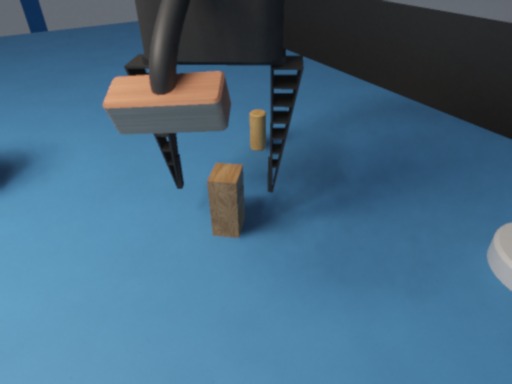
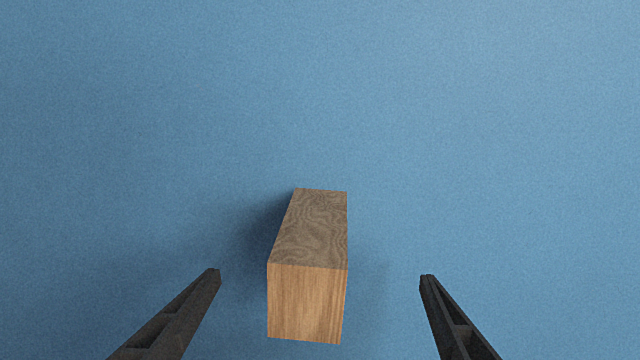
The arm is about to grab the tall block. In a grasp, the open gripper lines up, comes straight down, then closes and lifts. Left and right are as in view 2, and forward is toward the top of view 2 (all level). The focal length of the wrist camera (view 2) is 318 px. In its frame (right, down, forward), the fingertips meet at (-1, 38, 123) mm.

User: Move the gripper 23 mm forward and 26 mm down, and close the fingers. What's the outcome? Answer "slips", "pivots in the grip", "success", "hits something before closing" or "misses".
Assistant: success

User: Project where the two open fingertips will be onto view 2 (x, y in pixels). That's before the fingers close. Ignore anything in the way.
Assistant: (236, 195) and (411, 197)

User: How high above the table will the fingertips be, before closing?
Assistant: 14 mm

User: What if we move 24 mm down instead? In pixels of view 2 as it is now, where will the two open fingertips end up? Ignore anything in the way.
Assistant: (239, 242) and (407, 246)

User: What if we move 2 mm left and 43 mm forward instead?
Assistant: (201, 173) and (427, 174)

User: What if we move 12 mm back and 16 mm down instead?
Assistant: (236, 275) and (408, 280)

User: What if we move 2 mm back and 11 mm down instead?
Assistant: (230, 262) and (412, 267)

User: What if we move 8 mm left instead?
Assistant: (202, 274) and (399, 280)

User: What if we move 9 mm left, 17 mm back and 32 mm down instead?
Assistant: (230, 261) and (382, 265)
